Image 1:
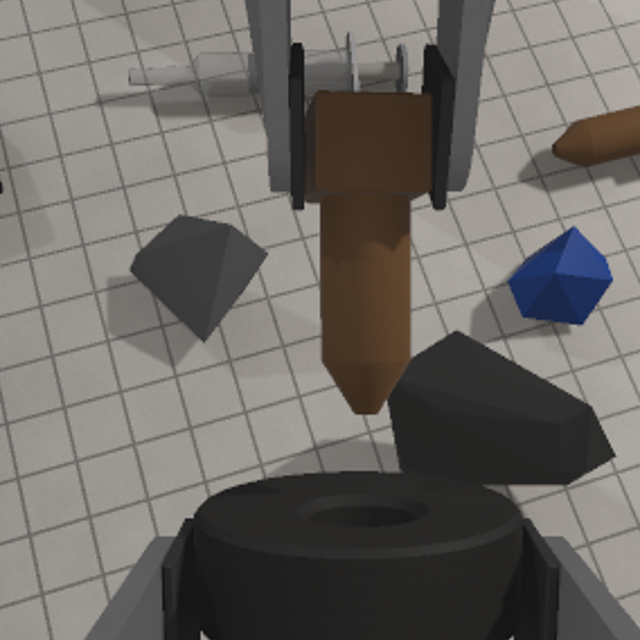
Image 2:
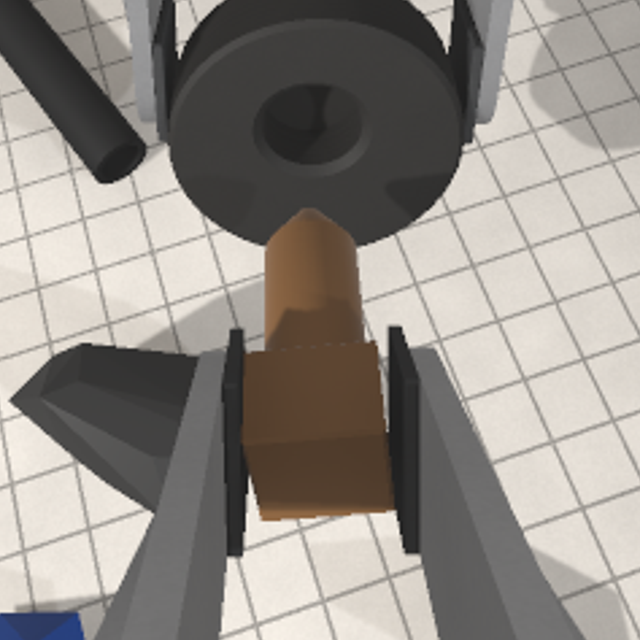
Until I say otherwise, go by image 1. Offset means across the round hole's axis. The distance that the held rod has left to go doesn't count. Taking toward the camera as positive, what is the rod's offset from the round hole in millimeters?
-6.7 mm
